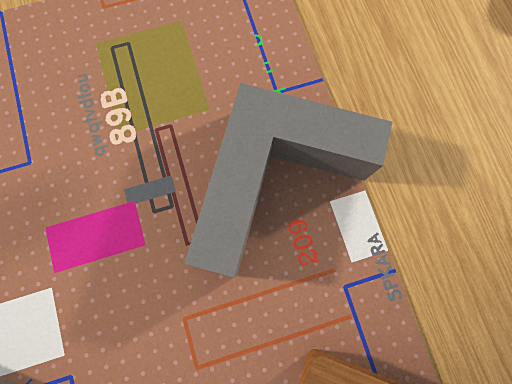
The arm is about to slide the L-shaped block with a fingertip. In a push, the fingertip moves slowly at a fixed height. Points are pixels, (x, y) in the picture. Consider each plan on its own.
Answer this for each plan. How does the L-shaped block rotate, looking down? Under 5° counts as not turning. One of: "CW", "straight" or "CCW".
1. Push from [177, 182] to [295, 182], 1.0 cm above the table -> CCW
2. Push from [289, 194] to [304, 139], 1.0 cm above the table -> CCW
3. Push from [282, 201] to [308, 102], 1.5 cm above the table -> CCW
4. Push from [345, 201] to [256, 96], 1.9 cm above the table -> CCW
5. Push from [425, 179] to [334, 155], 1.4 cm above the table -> CCW
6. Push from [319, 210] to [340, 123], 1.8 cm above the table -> CCW
